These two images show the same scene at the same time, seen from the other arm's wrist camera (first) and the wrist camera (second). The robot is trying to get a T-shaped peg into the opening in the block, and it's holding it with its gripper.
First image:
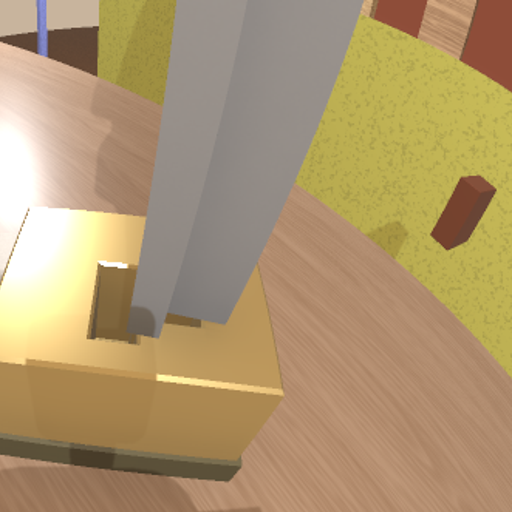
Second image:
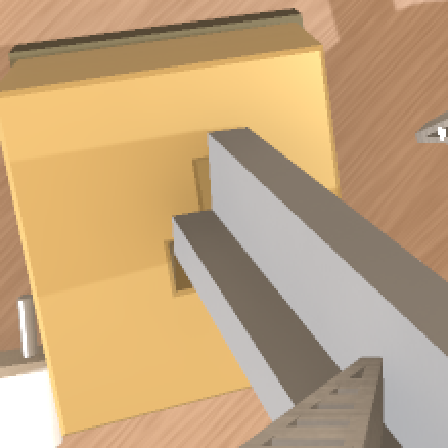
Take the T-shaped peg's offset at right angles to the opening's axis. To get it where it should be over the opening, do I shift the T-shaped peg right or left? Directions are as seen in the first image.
left
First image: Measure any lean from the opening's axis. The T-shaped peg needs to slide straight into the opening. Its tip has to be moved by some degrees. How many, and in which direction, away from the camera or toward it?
9 degrees, toward the camera.
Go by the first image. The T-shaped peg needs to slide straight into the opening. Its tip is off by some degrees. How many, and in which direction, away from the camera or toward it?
9 degrees, away from the camera.
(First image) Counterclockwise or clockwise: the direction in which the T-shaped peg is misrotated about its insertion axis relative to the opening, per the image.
clockwise
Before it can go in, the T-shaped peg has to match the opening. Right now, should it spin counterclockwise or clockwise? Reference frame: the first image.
counterclockwise
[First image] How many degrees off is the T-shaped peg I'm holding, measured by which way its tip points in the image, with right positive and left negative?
-2°
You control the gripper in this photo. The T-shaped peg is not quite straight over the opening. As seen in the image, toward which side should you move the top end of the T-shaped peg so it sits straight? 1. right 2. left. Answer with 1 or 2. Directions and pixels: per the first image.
2
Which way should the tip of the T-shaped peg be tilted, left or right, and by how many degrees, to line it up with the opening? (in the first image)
Right, 2 degrees
